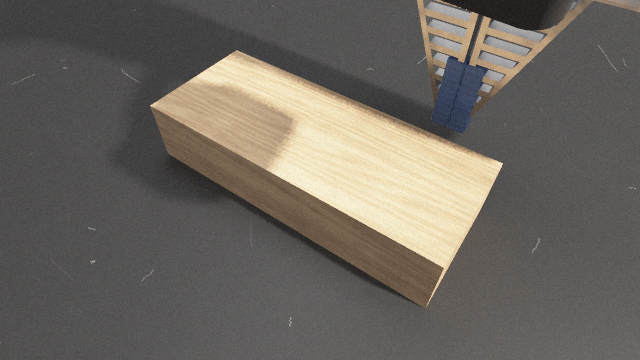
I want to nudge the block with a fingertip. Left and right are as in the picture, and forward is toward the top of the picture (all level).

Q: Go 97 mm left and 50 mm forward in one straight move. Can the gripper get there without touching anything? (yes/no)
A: yes
